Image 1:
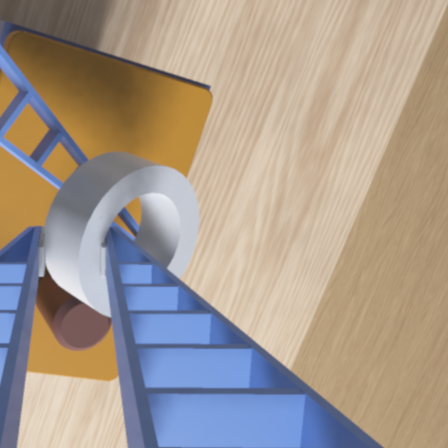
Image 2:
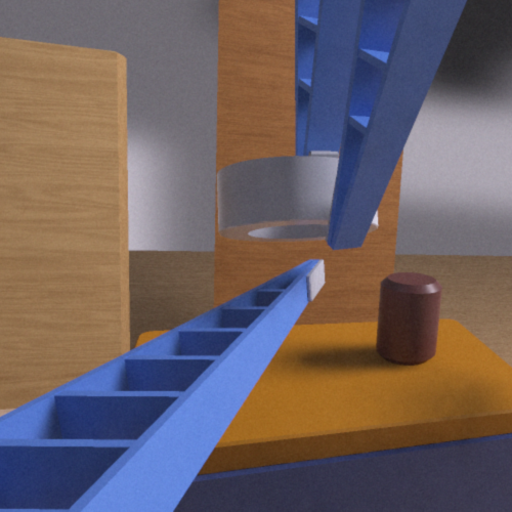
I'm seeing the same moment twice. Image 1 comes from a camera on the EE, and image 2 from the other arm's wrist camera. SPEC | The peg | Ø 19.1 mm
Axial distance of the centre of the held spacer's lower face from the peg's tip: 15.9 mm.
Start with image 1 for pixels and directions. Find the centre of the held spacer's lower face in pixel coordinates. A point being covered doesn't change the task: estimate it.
[104, 224]
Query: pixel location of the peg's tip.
[85, 325]
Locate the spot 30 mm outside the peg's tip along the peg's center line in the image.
[122, 377]
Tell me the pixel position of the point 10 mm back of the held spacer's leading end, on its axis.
[129, 237]
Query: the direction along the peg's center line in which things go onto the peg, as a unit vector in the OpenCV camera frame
[-0.29, -0.28, 0.91]
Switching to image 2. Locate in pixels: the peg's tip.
[412, 278]
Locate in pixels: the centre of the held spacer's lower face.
[301, 232]
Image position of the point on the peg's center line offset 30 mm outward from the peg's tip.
[420, 181]
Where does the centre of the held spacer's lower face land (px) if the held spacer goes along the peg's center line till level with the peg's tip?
[298, 291]
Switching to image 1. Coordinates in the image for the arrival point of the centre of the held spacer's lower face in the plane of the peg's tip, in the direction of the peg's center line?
[84, 207]
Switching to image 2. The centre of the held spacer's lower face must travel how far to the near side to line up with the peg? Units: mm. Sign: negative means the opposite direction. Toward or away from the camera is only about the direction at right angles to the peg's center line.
-20
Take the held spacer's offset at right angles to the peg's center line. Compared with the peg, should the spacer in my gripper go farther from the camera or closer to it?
It should go farther from the camera.
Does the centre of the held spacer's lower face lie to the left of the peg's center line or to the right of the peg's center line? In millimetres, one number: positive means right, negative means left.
-32
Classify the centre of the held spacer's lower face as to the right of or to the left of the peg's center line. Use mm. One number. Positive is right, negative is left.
-32
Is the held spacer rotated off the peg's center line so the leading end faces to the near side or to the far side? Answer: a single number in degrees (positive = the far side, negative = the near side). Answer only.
-17.7
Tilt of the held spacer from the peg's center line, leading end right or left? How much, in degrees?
right, 7.2°
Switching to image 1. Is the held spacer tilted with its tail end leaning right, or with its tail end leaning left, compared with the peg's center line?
right
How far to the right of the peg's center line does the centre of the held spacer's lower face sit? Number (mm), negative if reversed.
-1
